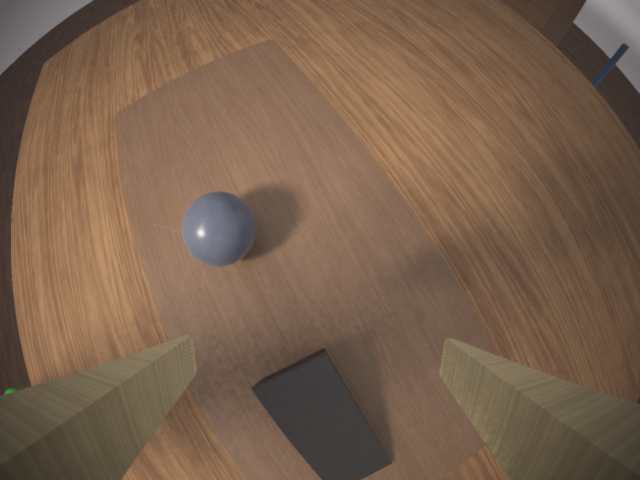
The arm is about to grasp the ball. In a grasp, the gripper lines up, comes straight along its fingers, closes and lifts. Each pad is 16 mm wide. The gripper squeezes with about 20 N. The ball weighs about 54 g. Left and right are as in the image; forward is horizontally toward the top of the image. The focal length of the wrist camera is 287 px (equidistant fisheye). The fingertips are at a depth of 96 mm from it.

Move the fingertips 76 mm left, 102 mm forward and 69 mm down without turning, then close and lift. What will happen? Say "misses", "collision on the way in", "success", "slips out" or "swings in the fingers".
slips out

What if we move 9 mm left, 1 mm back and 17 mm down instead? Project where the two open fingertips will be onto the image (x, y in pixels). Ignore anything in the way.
(192, 351) and (407, 358)

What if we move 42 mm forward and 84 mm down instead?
(249, 283) and (387, 284)

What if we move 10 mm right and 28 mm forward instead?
(222, 282) and (460, 283)

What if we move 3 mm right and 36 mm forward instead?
(206, 263) and (443, 266)
